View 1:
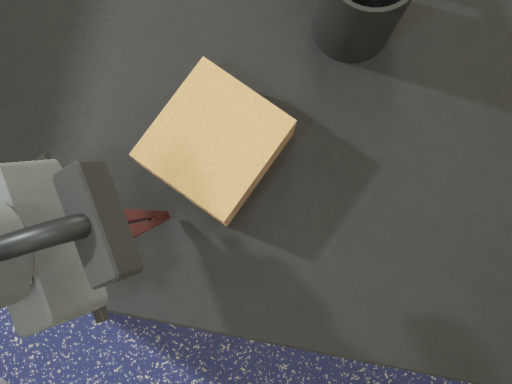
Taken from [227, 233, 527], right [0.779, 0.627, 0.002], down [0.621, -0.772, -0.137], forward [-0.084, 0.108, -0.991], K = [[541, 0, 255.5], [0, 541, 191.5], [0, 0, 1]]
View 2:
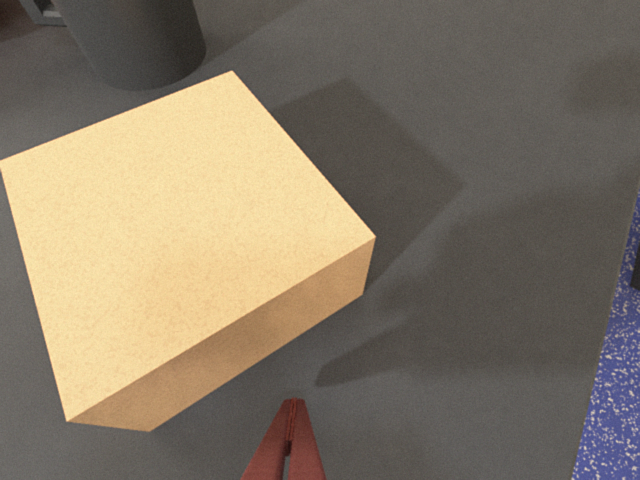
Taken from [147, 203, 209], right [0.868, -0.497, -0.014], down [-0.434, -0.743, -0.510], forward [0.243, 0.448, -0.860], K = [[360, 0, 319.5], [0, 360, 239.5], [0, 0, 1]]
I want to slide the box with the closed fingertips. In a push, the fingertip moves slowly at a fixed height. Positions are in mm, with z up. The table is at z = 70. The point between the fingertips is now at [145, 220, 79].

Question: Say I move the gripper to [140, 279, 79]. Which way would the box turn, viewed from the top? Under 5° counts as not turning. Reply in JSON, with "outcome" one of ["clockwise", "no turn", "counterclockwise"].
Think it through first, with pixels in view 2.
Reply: The push goes from [294, 404] to [217, 271].
In view 2, it goes mostly up.
The center of mass is at [194, 233]. Projected to the push's height, it's at [205, 251].
The push's line passes through the center of mass.
Pushing up, through the center of mass, slides it with almost no turn.
Answer: {"outcome": "no turn"}

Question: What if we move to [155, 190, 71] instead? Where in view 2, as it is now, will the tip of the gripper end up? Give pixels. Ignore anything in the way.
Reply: [367, 476]

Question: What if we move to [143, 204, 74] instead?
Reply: [314, 455]

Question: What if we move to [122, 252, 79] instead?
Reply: [196, 352]

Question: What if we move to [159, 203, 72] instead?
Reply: [358, 431]
